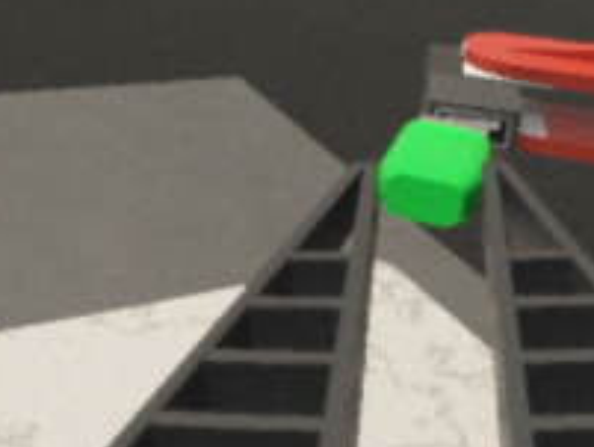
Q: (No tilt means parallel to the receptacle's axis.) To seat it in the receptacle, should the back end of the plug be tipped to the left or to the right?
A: right

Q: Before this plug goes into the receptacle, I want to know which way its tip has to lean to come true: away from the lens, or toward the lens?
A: Toward the lens

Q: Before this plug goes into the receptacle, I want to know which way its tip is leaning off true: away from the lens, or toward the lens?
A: Away from the lens

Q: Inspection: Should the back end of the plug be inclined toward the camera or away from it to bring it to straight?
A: The back end should be inclined 9° away from the camera.

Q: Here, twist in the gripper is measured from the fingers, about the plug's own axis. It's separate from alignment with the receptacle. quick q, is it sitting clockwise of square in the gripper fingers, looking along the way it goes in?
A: yes

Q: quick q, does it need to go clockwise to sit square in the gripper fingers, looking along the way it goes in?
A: no

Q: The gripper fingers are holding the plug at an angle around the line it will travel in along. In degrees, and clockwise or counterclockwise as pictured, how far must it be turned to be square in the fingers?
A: 11 degrees, counterclockwise

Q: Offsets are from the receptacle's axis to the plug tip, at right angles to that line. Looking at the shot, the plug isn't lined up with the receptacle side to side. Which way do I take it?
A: Right

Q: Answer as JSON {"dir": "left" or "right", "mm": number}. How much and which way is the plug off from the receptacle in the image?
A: {"dir": "left", "mm": 3}
